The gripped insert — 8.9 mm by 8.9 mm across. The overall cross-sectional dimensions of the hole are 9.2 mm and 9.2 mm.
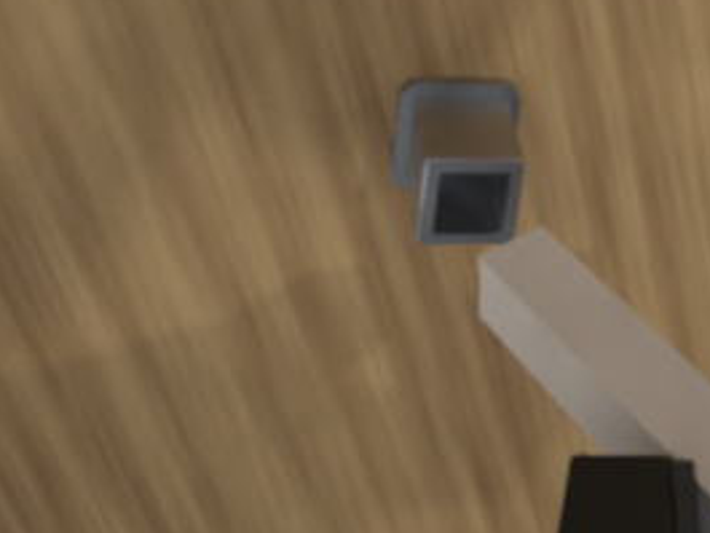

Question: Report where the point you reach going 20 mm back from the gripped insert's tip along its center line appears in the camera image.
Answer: (617, 378)

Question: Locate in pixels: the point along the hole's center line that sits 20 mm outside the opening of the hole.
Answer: (495, 307)

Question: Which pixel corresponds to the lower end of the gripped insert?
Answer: (509, 269)

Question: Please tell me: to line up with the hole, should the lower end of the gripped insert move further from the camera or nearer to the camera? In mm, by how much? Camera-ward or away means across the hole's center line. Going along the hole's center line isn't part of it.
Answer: further, 0.1 mm

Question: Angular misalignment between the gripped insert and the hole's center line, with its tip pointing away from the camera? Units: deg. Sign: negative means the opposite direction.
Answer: -8

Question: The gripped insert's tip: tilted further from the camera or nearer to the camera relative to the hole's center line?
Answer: nearer

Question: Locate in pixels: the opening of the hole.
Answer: (471, 203)

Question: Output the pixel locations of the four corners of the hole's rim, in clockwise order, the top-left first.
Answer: (439, 172), (510, 173), (502, 233), (432, 234)

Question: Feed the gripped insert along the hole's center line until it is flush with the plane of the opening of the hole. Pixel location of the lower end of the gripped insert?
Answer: (491, 197)

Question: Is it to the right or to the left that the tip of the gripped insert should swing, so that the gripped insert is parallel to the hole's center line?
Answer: right

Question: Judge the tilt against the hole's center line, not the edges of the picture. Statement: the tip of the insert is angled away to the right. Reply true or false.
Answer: false

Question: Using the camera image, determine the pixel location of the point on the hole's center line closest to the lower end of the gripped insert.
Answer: (487, 276)

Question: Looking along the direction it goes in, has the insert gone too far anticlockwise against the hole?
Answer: Yes

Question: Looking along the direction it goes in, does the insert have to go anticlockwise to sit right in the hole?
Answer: No

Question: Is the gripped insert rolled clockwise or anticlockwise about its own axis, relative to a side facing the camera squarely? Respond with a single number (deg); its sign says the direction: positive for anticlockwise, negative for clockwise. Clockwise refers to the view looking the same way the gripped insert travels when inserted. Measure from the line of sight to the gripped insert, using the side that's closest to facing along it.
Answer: -32

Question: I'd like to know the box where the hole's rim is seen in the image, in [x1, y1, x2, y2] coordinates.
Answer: [432, 172, 510, 234]

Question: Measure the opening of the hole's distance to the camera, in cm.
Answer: 15.2 cm

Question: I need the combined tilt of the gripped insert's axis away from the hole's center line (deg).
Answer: 25°
